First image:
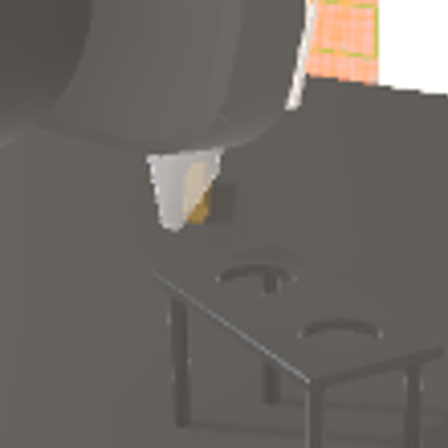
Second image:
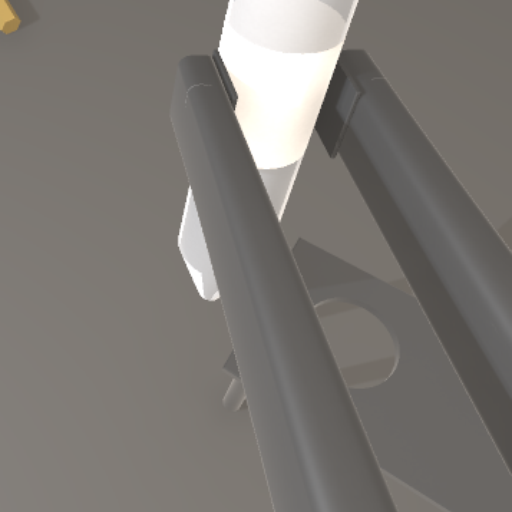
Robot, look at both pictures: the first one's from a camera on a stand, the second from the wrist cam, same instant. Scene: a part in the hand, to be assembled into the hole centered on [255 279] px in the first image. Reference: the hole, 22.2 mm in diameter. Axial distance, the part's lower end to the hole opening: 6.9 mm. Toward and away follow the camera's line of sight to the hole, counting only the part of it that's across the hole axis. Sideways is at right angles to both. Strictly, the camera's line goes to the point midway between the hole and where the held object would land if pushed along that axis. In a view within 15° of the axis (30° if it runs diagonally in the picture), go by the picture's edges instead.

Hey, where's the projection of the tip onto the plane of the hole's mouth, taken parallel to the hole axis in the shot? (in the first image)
(171, 250)
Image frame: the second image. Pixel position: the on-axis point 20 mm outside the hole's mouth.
(372, 315)
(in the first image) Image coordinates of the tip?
(170, 228)
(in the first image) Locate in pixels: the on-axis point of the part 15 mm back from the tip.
(180, 177)
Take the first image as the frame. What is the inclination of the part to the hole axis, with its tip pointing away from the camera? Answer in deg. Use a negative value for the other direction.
-12
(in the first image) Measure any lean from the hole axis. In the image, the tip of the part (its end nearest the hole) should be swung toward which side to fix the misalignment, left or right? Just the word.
right
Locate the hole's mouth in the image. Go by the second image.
(349, 341)
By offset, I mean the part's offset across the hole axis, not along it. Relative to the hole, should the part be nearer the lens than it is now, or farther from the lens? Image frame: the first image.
Nearer
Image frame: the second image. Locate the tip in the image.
(209, 292)
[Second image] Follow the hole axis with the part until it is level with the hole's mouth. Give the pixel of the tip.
(206, 301)
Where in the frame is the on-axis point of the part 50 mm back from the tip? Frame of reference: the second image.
(250, 144)
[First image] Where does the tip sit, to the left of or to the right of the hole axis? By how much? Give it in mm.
Left, 24 mm
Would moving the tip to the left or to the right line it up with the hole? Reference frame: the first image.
Right
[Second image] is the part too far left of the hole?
yes
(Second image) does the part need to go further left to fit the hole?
no
